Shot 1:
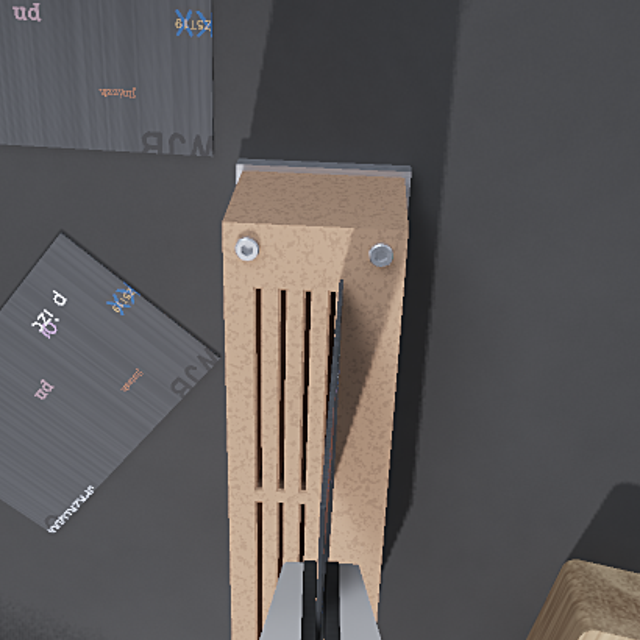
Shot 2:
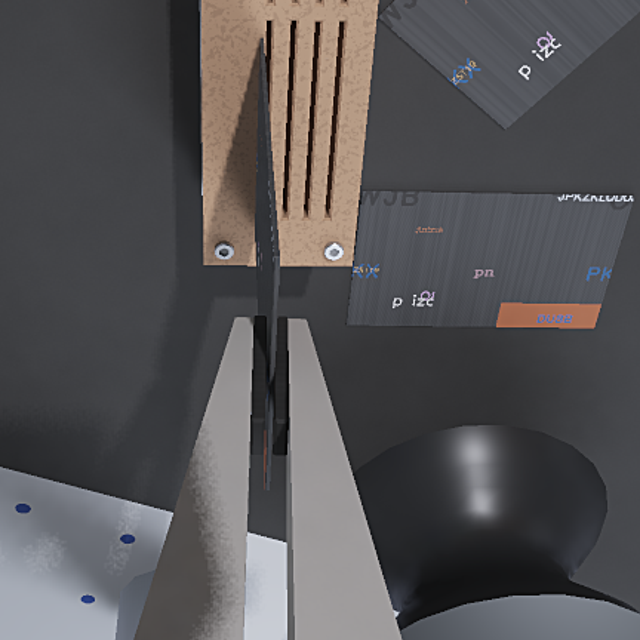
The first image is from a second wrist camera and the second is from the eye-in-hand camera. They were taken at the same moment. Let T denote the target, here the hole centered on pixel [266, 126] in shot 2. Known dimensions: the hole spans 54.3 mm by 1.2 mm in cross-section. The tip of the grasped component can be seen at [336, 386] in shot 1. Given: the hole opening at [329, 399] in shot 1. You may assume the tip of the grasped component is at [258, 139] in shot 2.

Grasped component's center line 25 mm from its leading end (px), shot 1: [332, 442]
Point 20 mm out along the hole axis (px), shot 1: [325, 443]
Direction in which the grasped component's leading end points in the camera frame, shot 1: [0.06, -0.54, 0.84]
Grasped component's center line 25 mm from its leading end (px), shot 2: [261, 194]
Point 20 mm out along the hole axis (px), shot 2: [268, 168]
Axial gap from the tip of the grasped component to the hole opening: 0 mm
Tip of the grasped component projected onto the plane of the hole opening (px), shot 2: [258, 139]
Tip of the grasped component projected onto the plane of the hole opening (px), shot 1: [336, 385]

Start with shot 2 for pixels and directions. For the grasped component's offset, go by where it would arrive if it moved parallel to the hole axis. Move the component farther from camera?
No

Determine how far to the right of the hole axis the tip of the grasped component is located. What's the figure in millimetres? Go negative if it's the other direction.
-2

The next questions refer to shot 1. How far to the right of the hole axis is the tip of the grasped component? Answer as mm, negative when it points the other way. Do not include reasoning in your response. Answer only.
2

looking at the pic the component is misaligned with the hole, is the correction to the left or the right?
to the left
